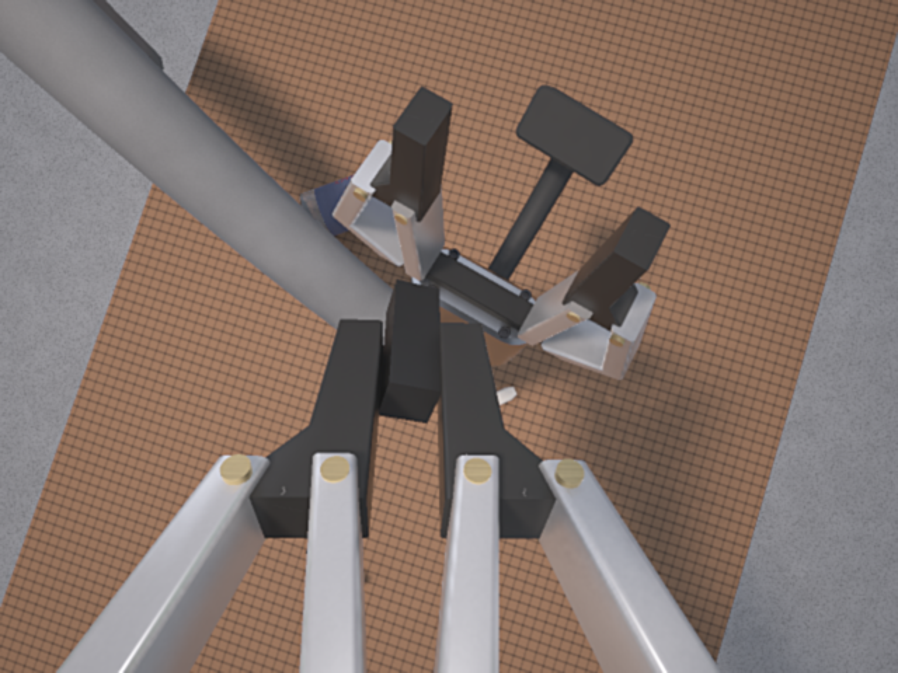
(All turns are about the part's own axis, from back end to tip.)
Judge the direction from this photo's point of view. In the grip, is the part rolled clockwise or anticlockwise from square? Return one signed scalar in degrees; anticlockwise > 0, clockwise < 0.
-14
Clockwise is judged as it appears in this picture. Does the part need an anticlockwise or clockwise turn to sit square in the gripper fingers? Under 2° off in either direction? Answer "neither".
anticlockwise
